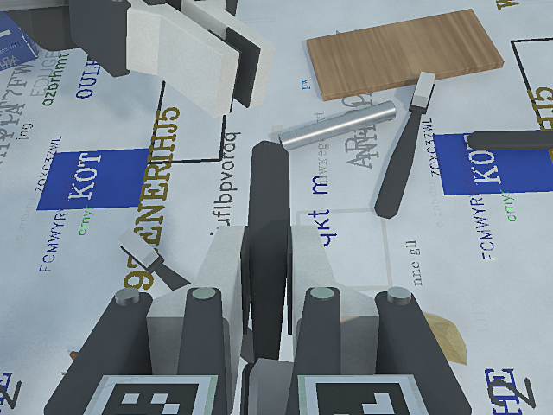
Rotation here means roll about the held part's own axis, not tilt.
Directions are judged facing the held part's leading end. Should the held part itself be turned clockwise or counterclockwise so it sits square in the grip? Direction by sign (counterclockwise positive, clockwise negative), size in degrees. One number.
-16.2
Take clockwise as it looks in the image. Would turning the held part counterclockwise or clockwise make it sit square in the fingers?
counterclockwise
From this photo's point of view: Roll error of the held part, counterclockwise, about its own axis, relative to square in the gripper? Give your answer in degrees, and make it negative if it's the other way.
-16.2
